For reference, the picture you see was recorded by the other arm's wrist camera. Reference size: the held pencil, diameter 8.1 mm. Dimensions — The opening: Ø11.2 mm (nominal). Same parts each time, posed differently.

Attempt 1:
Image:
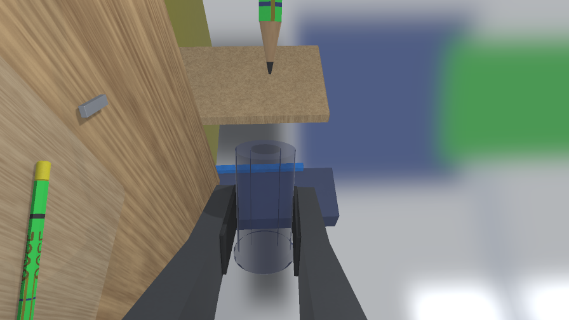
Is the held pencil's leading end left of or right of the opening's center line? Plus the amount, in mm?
Right, 1.1 mm
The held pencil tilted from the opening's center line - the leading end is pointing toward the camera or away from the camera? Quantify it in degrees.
Away, 0.1 degrees
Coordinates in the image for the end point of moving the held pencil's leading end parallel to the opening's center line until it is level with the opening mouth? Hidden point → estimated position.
[268, 149]

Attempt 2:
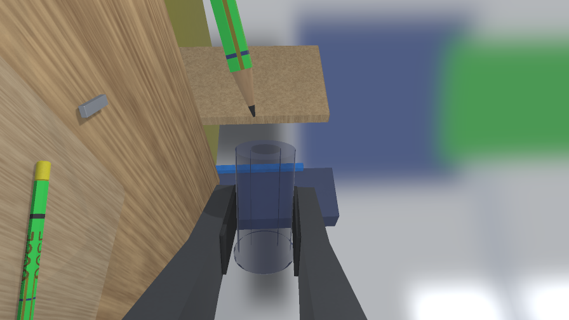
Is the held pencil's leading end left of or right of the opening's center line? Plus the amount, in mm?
Left, 4.0 mm
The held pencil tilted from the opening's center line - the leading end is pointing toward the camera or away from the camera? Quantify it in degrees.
Toward, 1.8 degrees
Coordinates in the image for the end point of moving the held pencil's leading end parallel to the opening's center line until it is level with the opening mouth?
[254, 151]

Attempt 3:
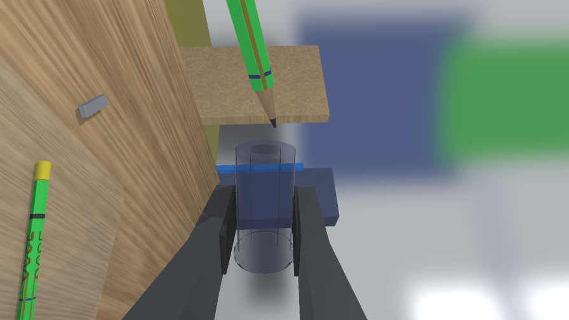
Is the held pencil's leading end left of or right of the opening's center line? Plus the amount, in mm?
Right, 3.2 mm
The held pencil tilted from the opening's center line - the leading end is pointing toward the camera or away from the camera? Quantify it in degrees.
Away, 16.2 degrees
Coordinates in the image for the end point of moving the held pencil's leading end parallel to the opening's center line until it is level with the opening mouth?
[274, 150]

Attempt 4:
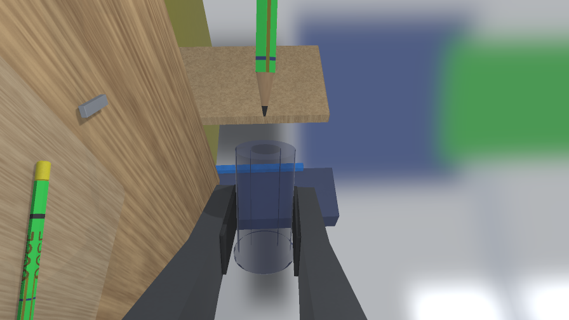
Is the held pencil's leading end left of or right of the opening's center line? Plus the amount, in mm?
Left, 0.6 mm
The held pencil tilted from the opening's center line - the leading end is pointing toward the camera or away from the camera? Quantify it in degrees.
Toward, 7.0 degrees
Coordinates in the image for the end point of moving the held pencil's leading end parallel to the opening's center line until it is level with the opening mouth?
[264, 142]

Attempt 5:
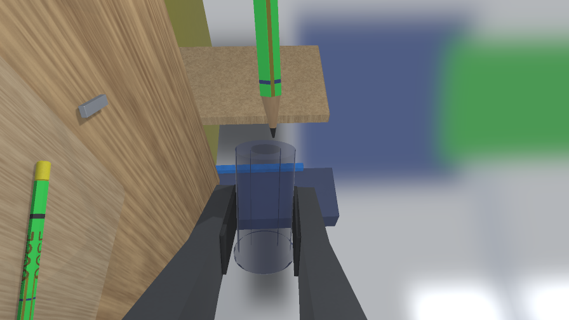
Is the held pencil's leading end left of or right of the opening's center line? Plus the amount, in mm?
Right, 2.8 mm
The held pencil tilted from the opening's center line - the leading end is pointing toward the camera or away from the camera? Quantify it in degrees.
Away, 6.3 degrees
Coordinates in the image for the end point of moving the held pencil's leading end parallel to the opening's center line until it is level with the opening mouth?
[273, 149]

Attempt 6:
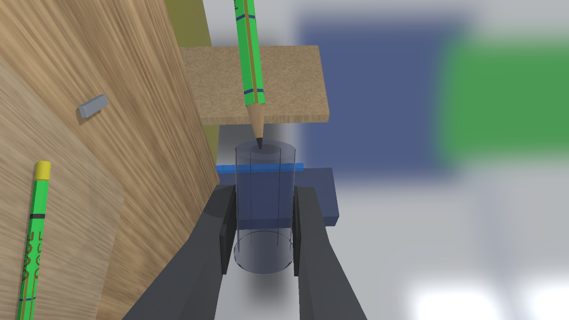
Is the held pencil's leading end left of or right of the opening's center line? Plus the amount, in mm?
Left, 1.8 mm
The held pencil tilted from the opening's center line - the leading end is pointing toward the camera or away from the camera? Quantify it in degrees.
Toward, 26.2 degrees
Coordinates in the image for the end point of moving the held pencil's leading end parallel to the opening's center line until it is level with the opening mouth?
[260, 149]

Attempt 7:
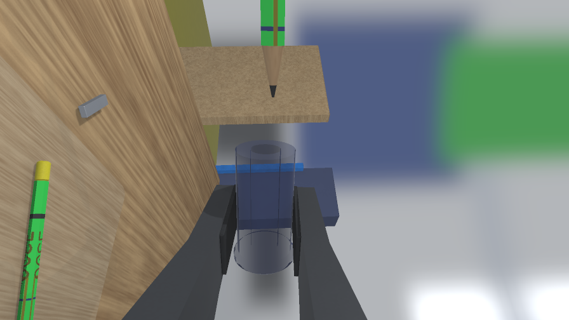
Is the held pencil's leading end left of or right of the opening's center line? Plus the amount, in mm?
Right, 2.2 mm
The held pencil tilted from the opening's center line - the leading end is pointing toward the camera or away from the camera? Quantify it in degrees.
Away, 3.5 degrees
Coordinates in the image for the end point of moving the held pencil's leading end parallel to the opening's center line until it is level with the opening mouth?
[271, 154]

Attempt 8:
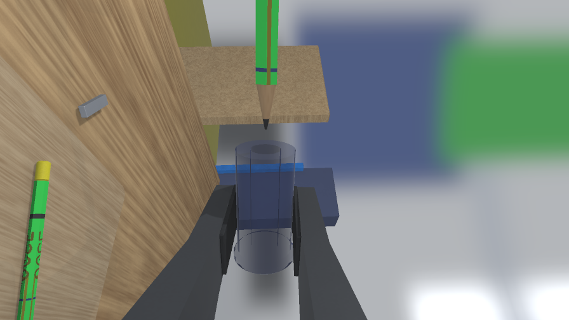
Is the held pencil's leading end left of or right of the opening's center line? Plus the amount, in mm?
0.0 mm
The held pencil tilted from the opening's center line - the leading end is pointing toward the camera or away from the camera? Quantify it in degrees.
0.0 degrees
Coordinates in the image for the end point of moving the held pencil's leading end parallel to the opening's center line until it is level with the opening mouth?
[265, 149]
